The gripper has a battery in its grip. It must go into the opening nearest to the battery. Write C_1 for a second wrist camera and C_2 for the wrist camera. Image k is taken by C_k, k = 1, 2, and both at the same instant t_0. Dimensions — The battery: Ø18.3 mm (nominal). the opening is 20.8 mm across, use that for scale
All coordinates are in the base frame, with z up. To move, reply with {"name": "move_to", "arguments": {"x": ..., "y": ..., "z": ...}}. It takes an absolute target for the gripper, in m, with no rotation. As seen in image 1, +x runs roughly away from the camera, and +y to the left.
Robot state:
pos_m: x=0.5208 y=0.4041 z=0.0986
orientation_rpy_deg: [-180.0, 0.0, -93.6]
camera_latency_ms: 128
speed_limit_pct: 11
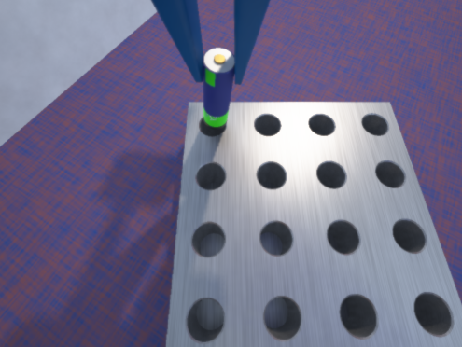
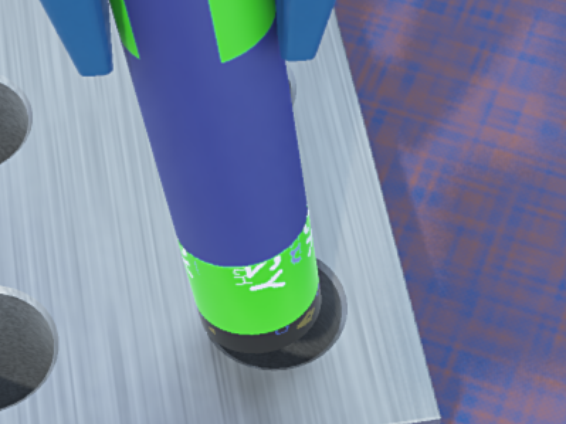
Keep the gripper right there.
{"name": "move_to", "arguments": {"x": 0.5208, "y": 0.4041, "z": 0.0986}}
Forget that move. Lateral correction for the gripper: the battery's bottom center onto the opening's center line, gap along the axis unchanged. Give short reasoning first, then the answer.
Now at x=0.5208 y=0.4041 z=0.0986
Move by x=-0.0021 y=0.0024 z=0.0000
x: 0.5208 - 0.0021 = 0.5187
y: 0.4041 + 0.0024 = 0.4065
z: 0.0986 + 0.0000 = 0.0986
Answer: {"name": "move_to", "arguments": {"x": 0.5187, "y": 0.4065, "z": 0.0986}}
